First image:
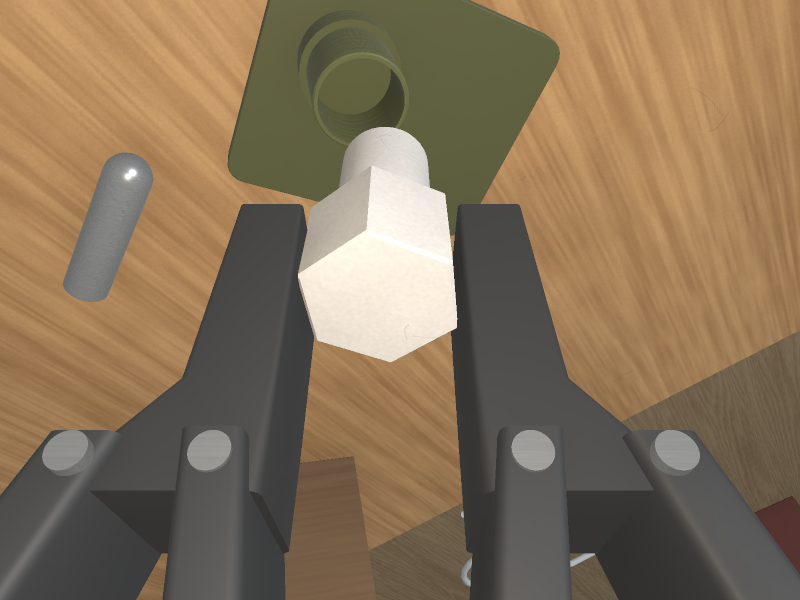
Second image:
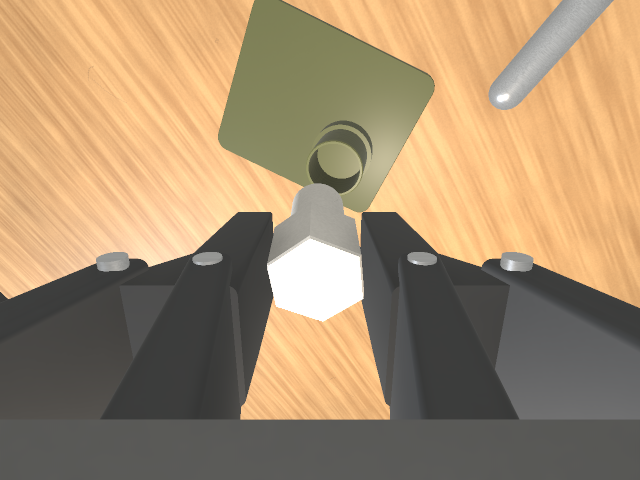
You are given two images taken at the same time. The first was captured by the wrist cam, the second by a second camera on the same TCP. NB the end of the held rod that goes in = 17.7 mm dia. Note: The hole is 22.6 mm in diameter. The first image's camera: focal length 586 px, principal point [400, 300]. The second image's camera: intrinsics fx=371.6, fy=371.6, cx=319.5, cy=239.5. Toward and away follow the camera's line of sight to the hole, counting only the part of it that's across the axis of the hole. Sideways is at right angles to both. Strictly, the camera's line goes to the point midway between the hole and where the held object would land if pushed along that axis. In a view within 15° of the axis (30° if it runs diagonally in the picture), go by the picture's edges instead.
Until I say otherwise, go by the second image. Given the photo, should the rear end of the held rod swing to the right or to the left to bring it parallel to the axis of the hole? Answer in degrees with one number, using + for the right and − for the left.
-10
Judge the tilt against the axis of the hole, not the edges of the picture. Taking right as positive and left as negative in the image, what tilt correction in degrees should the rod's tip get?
10°
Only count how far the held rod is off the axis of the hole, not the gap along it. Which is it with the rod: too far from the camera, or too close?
Too far from the camera, 1.1 mm.
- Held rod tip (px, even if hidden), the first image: [385, 163]
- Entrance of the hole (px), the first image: [361, 103]
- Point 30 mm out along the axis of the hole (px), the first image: [381, 156]
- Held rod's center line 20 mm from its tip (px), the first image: [383, 214]
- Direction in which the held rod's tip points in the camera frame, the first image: [0.00, -0.64, 0.76]
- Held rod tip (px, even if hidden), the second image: [317, 205]
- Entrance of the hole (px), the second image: [333, 169]
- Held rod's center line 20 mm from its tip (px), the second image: [317, 232]
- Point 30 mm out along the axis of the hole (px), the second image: [320, 196]
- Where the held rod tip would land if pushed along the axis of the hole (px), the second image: [333, 172]
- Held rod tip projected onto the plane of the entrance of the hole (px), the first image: [361, 99]
